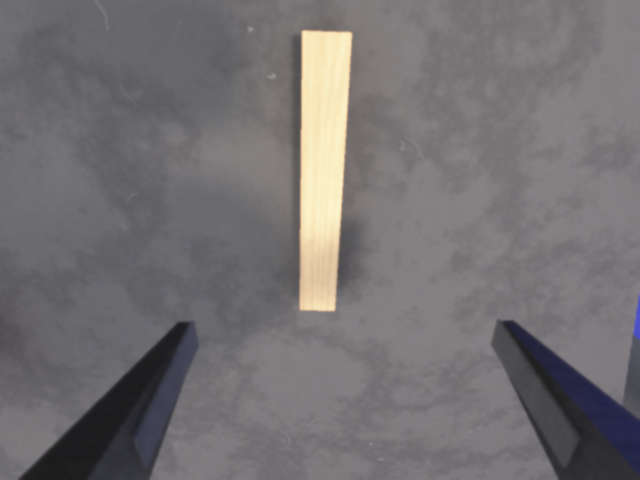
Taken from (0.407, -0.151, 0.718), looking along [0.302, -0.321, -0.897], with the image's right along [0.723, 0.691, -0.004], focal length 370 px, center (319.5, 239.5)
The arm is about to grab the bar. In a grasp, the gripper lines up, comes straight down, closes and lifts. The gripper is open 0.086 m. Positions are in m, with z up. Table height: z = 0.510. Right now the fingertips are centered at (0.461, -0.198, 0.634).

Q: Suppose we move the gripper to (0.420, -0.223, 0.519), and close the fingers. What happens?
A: A finger hits the bar on the way in.

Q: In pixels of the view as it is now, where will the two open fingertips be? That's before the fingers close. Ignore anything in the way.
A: (171, 181) and (325, 180)

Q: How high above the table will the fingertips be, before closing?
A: 0.009 m

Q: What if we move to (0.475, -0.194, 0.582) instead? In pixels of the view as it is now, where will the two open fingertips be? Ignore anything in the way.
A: (264, 265) and (467, 263)

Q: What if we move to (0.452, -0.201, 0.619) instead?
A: (182, 293) and (449, 291)

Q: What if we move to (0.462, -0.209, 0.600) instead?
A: (209, 293) and (433, 292)

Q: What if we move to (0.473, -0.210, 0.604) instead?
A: (227, 316) and (452, 315)
